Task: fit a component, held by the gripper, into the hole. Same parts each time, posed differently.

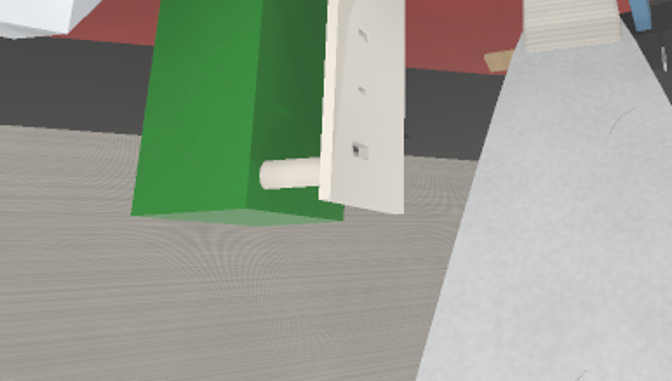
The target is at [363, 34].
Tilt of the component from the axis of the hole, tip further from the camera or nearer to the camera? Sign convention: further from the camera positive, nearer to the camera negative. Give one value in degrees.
9.4
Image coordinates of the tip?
[487, 63]

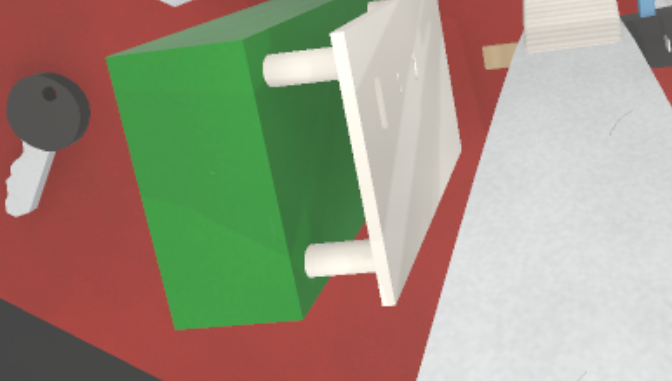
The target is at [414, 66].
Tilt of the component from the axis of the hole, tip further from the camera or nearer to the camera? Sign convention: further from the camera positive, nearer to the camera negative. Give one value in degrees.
0.0
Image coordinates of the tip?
[484, 58]
